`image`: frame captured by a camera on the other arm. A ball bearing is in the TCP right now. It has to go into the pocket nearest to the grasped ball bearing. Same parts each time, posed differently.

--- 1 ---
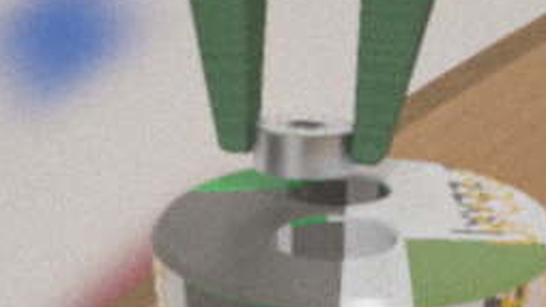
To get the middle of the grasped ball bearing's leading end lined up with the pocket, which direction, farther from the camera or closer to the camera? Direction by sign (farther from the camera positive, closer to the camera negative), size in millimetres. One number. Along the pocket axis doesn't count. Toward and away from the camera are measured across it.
1.1
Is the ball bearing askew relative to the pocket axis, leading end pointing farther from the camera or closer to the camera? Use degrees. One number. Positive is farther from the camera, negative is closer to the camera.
-2
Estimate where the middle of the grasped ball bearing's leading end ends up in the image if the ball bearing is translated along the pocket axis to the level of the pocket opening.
(305, 189)

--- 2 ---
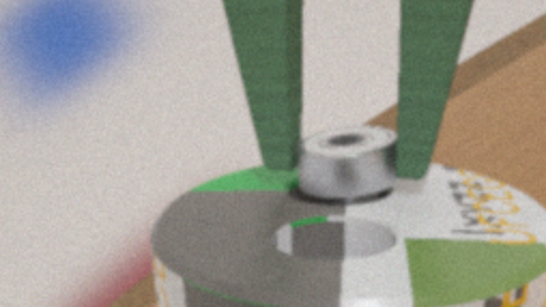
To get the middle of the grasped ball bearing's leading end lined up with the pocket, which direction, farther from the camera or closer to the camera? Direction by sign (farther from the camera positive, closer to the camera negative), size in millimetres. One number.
-1.4
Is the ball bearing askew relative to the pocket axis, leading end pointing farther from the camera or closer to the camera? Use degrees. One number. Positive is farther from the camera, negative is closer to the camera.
3
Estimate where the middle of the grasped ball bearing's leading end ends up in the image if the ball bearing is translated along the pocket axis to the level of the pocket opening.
(350, 185)

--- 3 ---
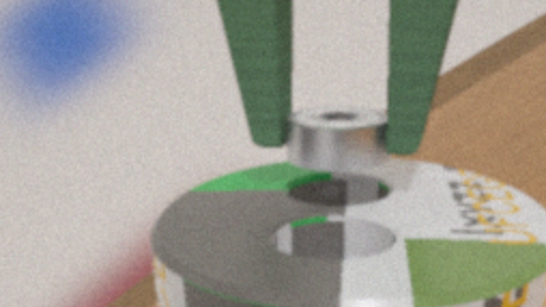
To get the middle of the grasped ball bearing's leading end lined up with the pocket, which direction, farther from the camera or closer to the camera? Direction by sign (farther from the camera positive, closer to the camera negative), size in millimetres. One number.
0.0
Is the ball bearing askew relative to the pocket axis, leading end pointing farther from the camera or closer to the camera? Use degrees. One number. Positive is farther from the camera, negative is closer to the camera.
0
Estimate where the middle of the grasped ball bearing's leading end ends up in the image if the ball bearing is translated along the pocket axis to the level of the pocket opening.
(338, 187)

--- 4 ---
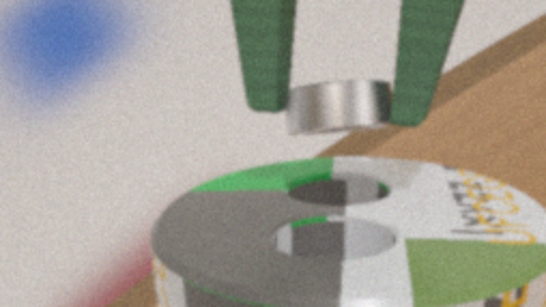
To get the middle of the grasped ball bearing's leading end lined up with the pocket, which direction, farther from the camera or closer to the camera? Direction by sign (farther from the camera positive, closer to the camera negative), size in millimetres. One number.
3.4
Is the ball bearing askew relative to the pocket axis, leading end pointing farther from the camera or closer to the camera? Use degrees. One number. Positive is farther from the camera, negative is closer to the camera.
-17
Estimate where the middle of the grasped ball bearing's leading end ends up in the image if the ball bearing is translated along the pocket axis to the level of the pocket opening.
(341, 193)

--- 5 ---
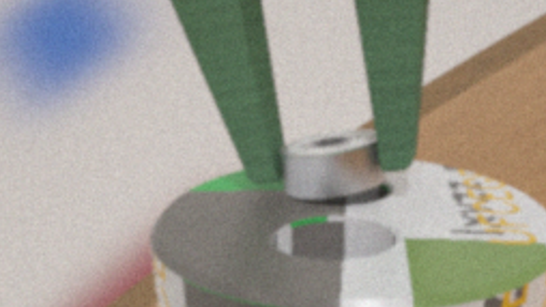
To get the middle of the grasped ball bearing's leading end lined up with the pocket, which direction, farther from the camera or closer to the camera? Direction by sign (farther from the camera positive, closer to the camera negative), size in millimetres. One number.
1.8
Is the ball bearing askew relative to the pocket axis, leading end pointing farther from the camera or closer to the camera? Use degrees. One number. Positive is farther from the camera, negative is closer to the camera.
-2
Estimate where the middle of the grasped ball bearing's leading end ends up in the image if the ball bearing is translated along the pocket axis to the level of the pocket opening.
(336, 190)
